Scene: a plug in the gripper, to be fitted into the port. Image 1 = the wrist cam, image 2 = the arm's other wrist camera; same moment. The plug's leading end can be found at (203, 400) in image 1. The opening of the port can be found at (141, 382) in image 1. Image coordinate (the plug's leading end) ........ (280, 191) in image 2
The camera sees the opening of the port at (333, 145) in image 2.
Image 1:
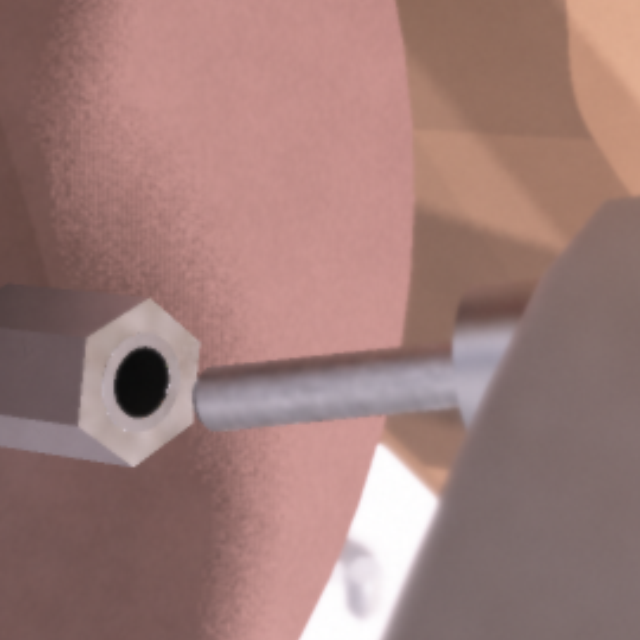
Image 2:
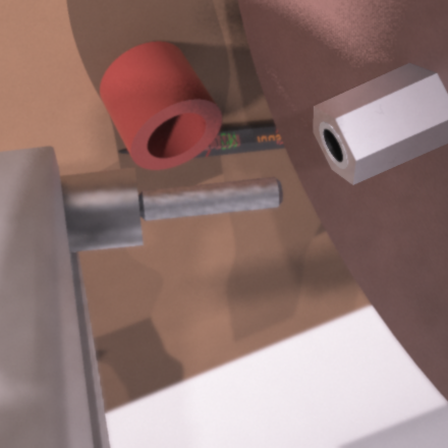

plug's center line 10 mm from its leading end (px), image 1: (358, 384)
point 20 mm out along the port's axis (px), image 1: (391, 414)
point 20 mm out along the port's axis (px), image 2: (186, 210)
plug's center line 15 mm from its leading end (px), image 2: (162, 203)
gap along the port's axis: 8.1 mm
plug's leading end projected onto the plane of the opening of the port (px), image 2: (339, 165)
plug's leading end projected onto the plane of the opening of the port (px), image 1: (106, 387)
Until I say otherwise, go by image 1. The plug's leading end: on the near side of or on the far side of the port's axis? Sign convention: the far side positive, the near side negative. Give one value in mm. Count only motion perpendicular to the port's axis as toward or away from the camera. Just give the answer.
-2.8
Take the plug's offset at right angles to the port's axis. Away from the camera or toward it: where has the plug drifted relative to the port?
Toward it
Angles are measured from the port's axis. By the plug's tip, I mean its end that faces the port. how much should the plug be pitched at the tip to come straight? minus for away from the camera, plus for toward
-14°
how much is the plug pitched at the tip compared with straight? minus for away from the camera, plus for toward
+14°
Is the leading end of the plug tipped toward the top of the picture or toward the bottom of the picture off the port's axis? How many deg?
down, 12°
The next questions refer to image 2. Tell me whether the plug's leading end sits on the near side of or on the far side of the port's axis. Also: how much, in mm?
far side, 1.2 mm
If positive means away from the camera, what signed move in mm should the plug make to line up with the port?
-1.2 mm
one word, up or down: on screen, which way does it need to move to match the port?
up
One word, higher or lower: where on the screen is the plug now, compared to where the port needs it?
lower
